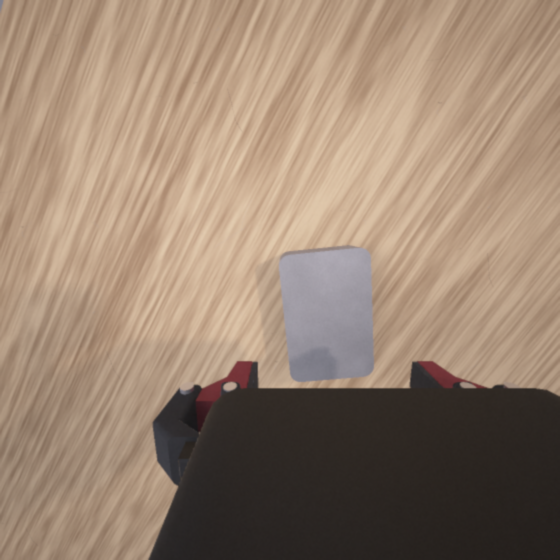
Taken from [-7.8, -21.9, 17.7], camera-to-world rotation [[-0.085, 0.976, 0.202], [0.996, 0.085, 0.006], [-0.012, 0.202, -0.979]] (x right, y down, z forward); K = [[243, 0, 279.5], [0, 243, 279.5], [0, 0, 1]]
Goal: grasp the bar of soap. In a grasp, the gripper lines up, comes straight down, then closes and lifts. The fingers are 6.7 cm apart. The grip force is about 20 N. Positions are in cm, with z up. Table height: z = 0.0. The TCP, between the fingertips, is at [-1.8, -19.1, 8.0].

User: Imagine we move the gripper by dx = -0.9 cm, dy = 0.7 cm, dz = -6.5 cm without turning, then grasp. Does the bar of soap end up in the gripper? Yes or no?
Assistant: Yes

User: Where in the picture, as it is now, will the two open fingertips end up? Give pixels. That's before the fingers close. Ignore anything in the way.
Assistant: [277, 308] and [374, 308]

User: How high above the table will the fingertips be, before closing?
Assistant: 1.5 cm

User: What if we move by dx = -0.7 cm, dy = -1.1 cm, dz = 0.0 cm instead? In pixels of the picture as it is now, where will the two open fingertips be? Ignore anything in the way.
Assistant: [234, 357] and [388, 357]

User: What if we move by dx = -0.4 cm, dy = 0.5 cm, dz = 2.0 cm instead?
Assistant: [267, 398] and [455, 399]

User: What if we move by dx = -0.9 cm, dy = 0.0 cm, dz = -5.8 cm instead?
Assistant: [267, 312] and [367, 311]

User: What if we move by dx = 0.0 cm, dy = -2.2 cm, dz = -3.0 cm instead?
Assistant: [223, 339] and [342, 339]

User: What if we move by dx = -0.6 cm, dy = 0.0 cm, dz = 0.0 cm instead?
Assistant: [259, 361] and [412, 361]

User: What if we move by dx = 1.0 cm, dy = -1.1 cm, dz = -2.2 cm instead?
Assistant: [240, 365] and [364, 364]

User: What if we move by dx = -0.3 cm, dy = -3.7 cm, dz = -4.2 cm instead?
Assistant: [204, 324] and [314, 324]
